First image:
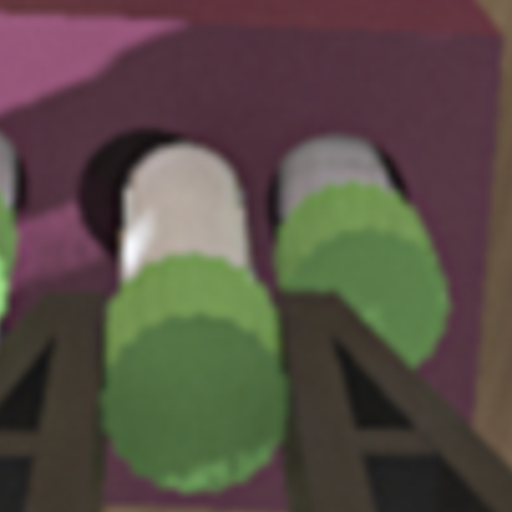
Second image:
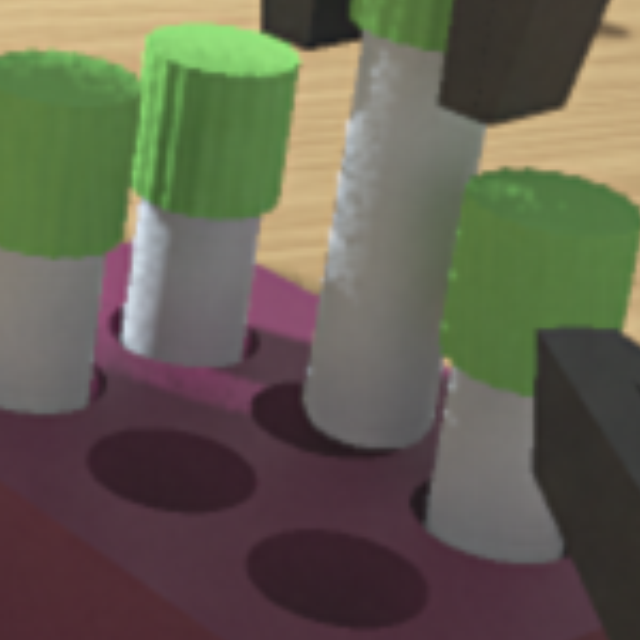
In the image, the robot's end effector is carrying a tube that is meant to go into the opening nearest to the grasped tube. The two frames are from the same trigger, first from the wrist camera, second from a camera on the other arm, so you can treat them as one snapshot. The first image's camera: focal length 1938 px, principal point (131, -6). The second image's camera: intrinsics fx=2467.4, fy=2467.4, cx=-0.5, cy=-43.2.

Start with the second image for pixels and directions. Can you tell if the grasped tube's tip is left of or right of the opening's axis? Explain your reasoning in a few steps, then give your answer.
Tip at (366, 420), opening at (330, 418)
Gap along the axis ≈ 1.3 mm
Pushed straight in, it lands at (363, 434)
Its miss has a component of 35.6 px right
Scale that way ≈ 13.03 px/mm
Offset = 35.6 / 13.03 = 2.7 mm
Final answer: right
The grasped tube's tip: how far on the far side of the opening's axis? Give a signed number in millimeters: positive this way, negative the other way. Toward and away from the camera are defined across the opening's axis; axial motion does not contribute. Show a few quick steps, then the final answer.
The second image: tip at (366, 420), opening at (330, 418)
The first image: tip at (183, 198), opening at (147, 197)
Let g be the gap along the axis, d the offset away from the second image's camera, and s the offset to the right in the second image
s ≈ 2.7 mm
In the second image it looks 0.4 mm out along the axis: 0.9 g + 0.44 d = 0.4
In the first image it looks 0.0 mm out along the axis: 0.3 g - 0.74 d - 0.6 s = 0.0
Solving: g = 1.3 mm, d = -1.7 mm
Final answer: -1.7
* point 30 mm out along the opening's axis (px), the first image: (143, 320)
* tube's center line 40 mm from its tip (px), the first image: (193, 375)
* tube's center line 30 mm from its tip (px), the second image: (428, 56)
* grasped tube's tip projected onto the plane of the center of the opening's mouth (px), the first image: (183, 194)
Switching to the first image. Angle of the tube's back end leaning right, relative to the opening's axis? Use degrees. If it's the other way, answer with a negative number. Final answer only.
0
